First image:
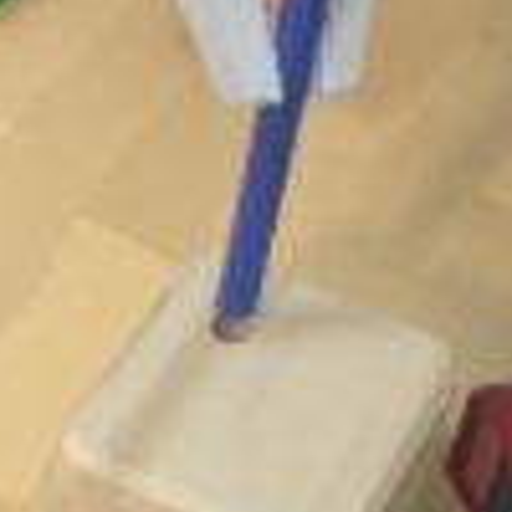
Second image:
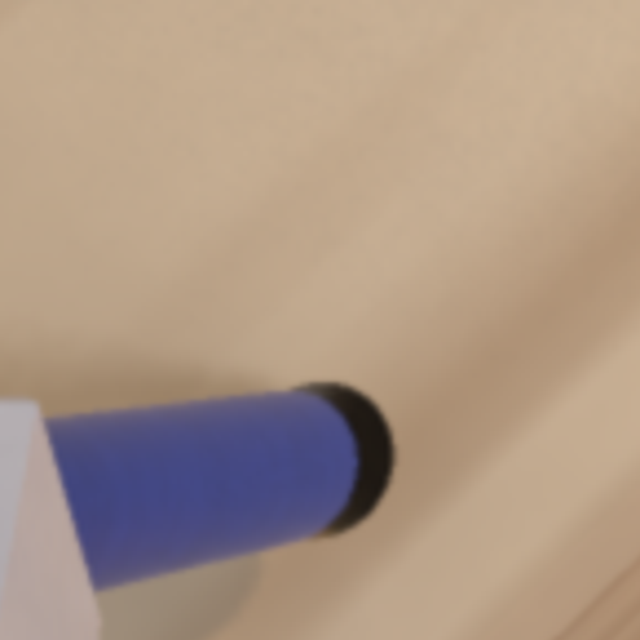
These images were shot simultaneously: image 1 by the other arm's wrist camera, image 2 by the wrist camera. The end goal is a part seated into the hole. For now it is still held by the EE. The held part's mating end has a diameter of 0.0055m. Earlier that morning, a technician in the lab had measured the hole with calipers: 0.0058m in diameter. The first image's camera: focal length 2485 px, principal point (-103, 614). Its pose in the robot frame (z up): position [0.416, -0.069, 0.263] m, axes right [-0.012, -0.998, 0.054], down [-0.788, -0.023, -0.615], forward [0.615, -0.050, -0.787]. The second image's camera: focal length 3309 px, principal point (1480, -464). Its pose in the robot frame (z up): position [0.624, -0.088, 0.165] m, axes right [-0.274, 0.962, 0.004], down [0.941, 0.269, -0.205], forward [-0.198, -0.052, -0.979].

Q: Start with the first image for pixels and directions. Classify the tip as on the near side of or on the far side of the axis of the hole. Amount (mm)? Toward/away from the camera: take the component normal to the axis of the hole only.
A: 0.0 mm
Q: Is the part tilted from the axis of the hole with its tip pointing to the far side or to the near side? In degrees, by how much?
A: 0°
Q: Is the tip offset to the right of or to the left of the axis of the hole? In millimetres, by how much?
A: 0.0 mm
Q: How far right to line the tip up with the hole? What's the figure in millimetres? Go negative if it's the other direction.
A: 0.0
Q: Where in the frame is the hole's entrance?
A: (231, 327)
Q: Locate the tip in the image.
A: (235, 306)
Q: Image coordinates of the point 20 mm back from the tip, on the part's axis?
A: (261, 191)
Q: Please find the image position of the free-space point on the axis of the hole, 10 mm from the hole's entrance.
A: (243, 272)
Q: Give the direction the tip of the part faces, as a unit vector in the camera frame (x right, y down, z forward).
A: [-0.05, 0.61, 0.79]
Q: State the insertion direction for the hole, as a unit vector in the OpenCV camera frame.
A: [-0.05, 0.62, 0.79]
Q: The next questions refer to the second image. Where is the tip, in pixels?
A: (284, 466)
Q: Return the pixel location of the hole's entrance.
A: (318, 459)
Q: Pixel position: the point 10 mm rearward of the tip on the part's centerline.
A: (183, 485)
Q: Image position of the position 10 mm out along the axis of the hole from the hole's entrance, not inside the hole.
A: (223, 478)
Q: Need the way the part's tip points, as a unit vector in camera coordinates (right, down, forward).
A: [-0.01, 0.21, 0.98]
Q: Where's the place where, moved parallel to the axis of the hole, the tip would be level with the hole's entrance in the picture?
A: (319, 459)
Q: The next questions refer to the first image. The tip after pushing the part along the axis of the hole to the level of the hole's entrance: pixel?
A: (230, 327)
